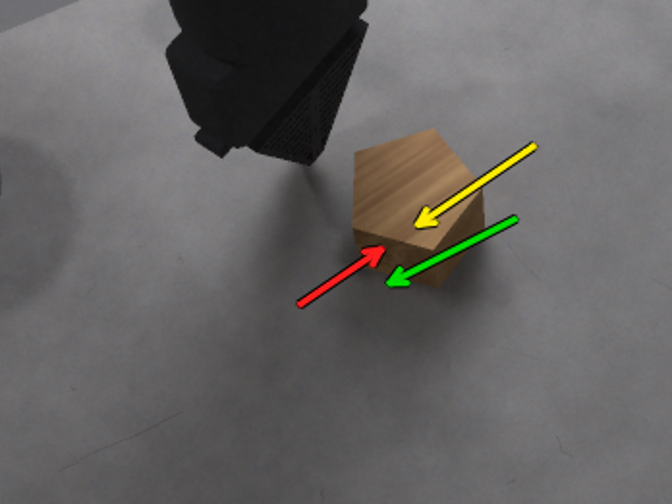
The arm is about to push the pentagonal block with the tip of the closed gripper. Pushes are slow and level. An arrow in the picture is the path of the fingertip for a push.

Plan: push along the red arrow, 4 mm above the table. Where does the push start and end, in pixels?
From (300, 304) to (381, 249)

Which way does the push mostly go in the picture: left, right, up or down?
right

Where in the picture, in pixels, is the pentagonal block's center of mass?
(414, 209)

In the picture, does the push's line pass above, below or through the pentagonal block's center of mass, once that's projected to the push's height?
Through it

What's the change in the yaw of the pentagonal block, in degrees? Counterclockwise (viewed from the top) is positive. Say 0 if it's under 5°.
0
